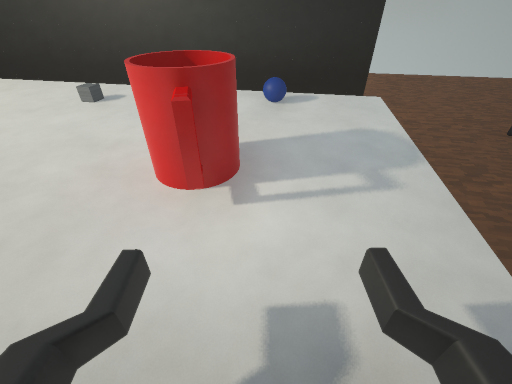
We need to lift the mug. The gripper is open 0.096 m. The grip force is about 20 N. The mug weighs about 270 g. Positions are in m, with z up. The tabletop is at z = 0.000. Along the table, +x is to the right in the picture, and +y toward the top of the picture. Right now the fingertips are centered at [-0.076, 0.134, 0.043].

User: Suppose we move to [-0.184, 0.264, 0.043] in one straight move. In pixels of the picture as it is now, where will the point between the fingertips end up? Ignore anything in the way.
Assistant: [129, 138]

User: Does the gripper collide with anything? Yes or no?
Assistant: Yes
